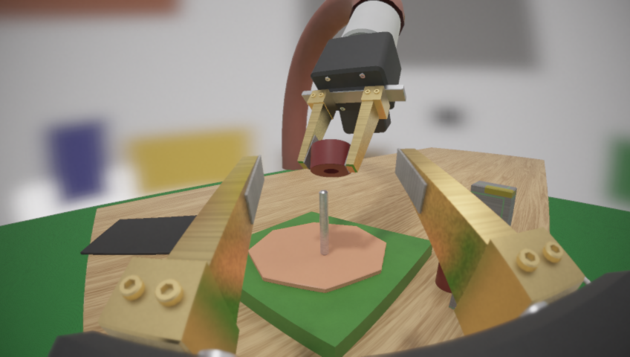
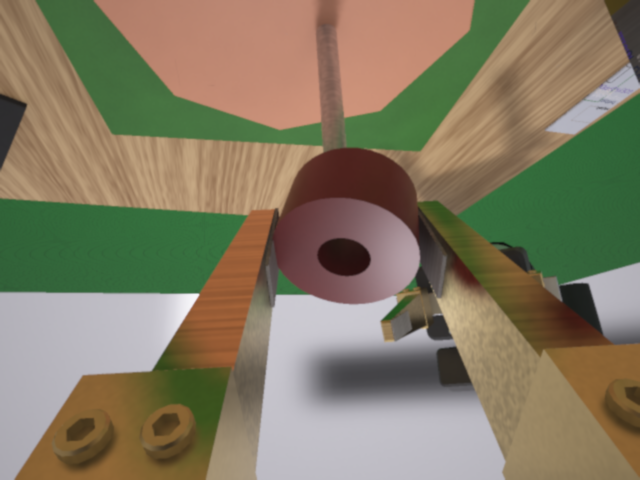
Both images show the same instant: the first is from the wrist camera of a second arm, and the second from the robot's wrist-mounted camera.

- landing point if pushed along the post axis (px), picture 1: (331, 188)
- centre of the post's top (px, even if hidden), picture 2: (336, 171)

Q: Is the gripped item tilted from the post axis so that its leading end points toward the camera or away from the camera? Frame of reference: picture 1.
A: toward

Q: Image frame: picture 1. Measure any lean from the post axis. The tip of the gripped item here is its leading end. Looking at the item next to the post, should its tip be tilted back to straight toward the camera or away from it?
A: Its tip should be tilted back away from the camera.

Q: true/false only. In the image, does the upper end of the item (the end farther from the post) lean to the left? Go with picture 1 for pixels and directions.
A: false

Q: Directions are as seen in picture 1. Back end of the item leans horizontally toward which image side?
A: Right
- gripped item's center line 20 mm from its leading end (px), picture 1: (331, 148)
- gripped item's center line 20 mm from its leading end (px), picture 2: (343, 257)

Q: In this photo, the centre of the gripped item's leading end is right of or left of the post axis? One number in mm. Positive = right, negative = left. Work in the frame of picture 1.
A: +6.3

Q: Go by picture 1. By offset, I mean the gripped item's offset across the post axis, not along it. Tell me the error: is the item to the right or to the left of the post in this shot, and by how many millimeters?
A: To the right, 6.3 millimeters
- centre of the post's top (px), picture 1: (323, 190)

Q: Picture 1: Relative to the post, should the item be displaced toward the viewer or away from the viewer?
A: Toward the viewer

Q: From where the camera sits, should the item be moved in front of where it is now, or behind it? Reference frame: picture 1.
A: in front
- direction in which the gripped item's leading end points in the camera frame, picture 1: [-0.04, 0.95, -0.30]
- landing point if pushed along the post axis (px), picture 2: (348, 157)
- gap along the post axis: 14.3 mm
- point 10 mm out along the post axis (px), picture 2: (338, 202)
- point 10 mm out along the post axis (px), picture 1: (323, 178)
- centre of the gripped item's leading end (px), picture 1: (331, 171)
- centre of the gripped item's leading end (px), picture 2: (352, 203)

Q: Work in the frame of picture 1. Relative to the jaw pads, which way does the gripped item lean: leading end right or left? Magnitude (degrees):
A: right, 11°

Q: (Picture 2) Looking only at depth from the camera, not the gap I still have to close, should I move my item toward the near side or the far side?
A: Toward the far side.
